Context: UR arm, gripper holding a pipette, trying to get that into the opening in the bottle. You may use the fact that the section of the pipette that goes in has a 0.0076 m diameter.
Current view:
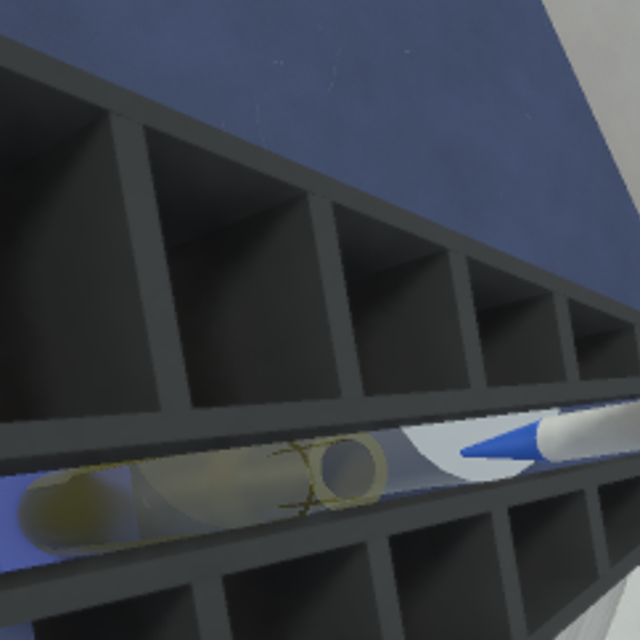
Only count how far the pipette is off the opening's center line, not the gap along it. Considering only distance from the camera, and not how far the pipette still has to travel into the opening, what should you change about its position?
Move it closer to the camera
